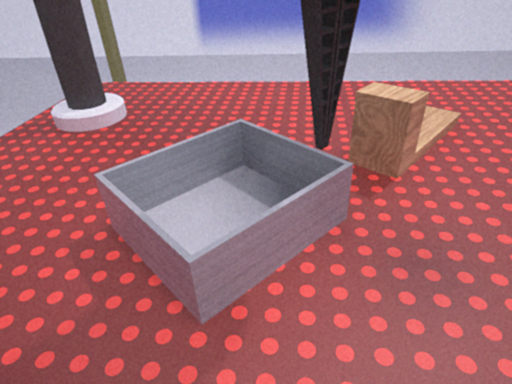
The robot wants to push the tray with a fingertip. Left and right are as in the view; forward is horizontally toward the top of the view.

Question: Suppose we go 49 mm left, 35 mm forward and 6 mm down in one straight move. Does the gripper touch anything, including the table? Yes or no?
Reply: No
